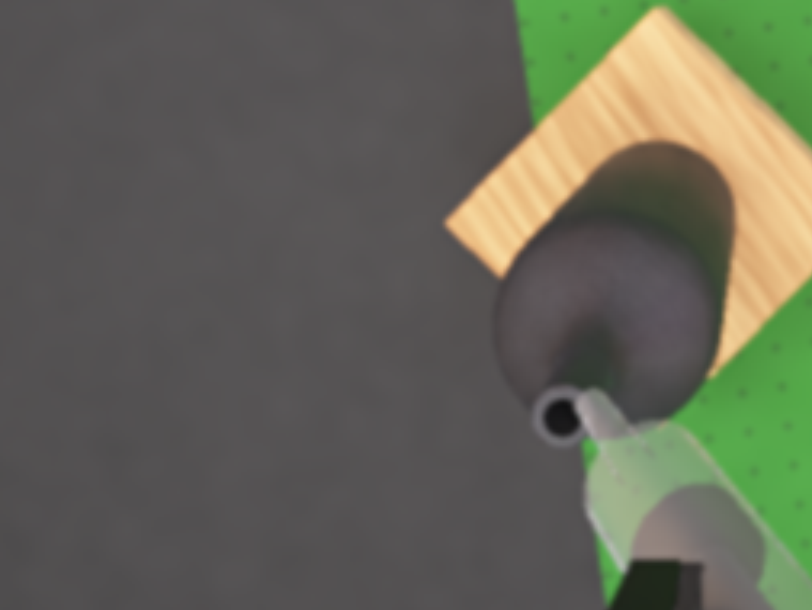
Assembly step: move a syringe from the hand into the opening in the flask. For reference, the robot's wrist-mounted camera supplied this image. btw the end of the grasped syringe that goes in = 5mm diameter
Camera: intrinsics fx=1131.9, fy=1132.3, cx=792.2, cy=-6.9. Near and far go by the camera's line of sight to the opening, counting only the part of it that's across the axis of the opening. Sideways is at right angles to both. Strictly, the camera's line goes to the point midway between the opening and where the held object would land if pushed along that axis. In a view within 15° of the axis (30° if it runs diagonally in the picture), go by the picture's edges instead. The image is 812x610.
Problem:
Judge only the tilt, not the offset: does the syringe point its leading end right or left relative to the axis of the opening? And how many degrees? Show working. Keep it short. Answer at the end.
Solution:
Leading end at [590, 403]
30 mm back along its center line: [675, 523]
If it were straight, that would be at [548, 504]
The difference has a component of 126.4 px right
At about 9.01 px/mm, that's 126.4 / 9.01 = 14.0 mm
Its tail end leans asin(14.0 / 30) = 28° that way, so its leading end points left
Answer: 28° left
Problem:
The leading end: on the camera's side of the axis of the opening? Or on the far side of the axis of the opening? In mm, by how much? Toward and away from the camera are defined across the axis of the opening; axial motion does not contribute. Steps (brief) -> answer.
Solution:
Leading end at [590, 403], opening at [562, 417]
Gap along the axis ≈ 3.1 mm
Pushed straight in, it lands at [594, 395]
Its miss has a component of 33.6 px towards the camera
Scale that way ≈ 7.25 px/mm
Offset = 33.6 / 7.25 = 4.6 mm
Answer: 4.6 mm to the camera's side
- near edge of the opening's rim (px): [570, 399]
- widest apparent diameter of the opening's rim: 40 px
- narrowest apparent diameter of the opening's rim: 39 px
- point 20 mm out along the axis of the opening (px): [532, 481]
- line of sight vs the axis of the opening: 23°
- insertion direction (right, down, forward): [-0.02, -0.01, 1.00]
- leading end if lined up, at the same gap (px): [558, 426]
